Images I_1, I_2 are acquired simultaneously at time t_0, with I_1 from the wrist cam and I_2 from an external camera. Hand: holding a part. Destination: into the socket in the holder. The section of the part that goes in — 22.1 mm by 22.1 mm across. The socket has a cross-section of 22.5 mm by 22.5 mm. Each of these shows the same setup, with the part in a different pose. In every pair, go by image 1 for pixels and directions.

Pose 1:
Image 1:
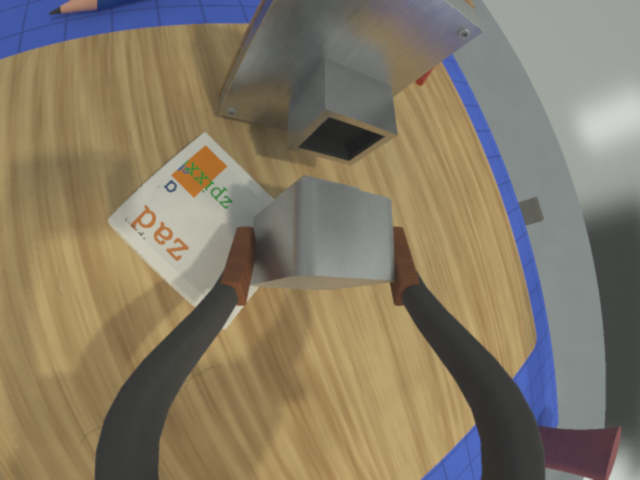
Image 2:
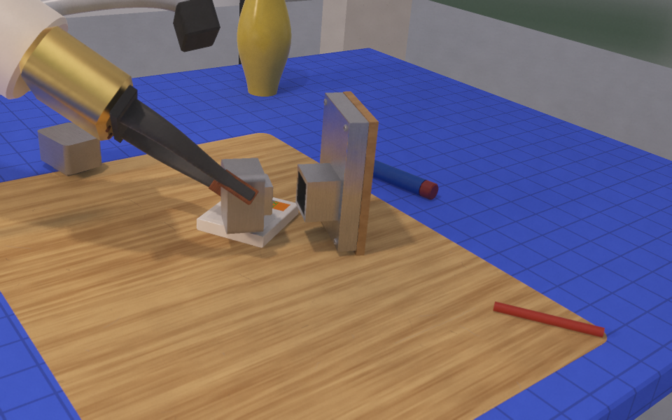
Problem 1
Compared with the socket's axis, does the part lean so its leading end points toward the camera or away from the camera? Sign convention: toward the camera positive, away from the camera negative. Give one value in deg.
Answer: 0

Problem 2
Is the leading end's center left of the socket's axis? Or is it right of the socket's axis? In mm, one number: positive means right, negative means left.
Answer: -9

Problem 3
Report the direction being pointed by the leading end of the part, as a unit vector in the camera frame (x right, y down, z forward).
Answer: [0.01, -0.98, 0.22]

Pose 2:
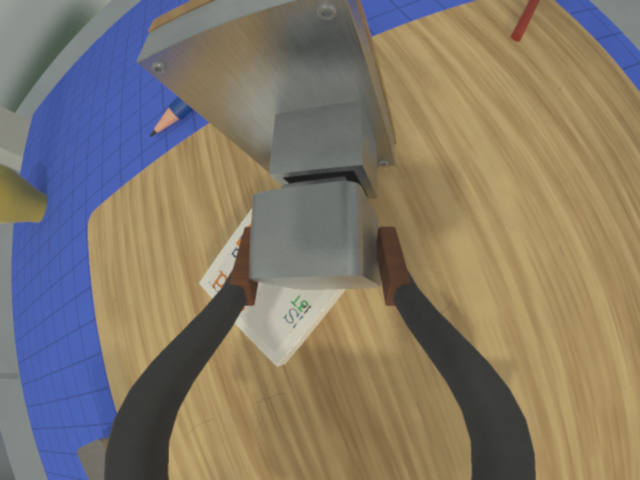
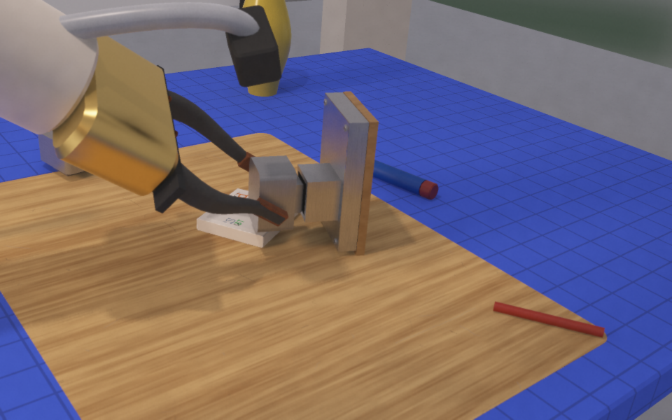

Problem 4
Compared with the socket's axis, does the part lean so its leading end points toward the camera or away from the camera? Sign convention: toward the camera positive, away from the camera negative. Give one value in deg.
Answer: -1

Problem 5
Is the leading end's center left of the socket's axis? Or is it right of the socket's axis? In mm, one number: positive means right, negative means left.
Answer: -2

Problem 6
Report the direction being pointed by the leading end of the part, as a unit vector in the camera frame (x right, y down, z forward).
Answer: [0.00, -0.97, 0.22]

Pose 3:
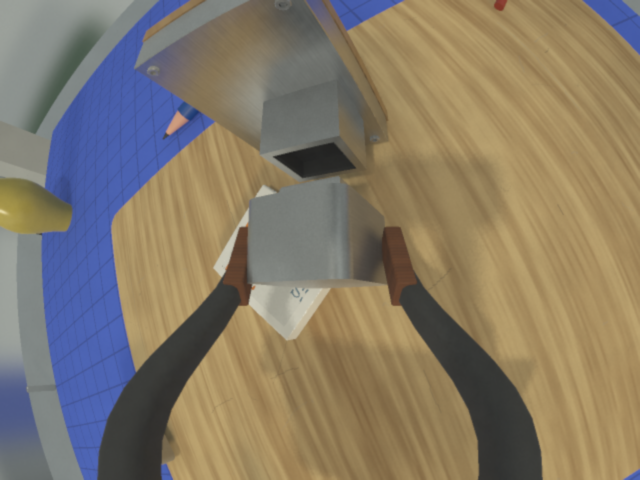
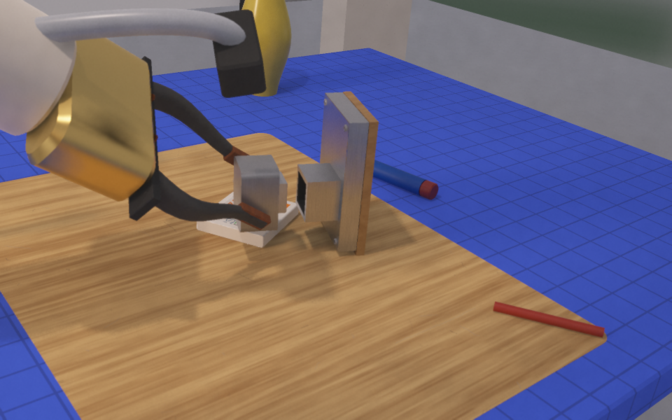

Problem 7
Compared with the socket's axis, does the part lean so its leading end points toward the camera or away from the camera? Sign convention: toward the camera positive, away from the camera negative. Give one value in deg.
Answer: 0

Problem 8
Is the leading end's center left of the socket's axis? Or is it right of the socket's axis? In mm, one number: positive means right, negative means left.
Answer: 2

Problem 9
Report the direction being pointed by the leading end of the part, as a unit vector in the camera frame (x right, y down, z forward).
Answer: [-0.01, -0.98, 0.19]

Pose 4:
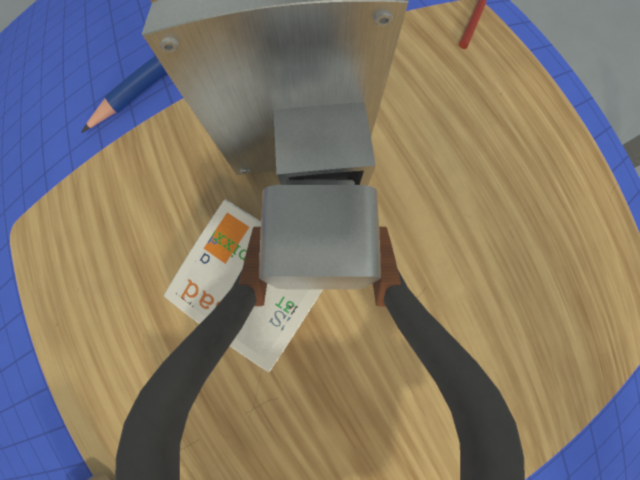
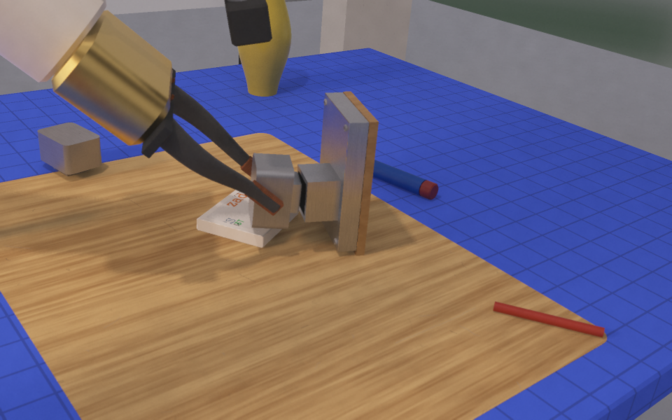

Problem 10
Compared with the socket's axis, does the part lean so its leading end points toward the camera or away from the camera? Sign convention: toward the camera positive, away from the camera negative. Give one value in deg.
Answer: -3

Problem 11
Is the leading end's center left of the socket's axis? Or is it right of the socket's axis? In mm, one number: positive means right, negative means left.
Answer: -2

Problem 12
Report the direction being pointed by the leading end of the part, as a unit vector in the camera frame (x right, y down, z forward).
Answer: [0.00, -0.97, 0.22]

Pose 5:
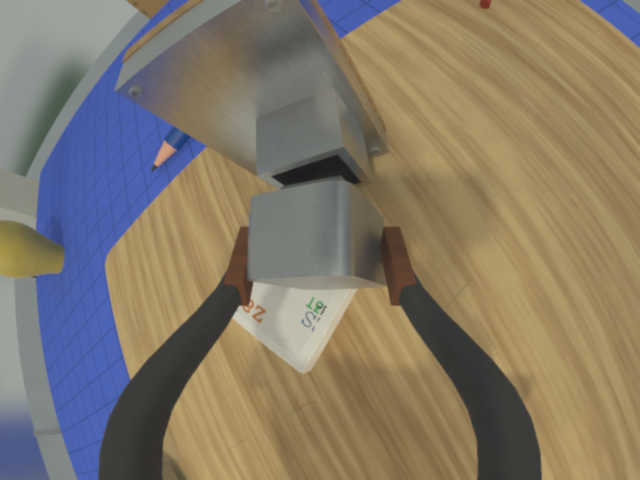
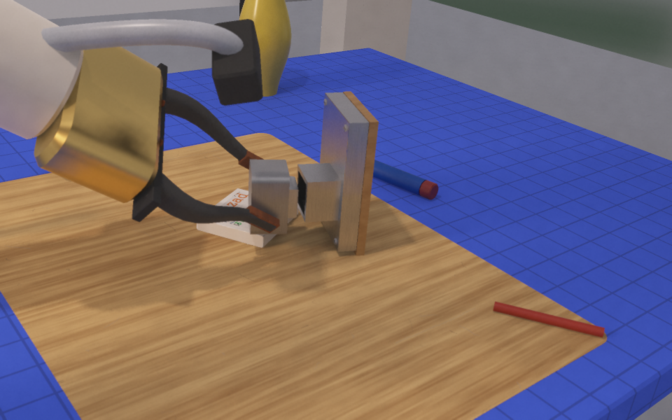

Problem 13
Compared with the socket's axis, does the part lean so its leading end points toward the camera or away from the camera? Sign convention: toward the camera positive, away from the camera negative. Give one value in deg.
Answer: 2

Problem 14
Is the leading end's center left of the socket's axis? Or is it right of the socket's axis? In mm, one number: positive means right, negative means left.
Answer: 1

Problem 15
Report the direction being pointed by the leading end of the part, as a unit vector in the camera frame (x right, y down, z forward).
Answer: [0.00, -0.97, 0.22]
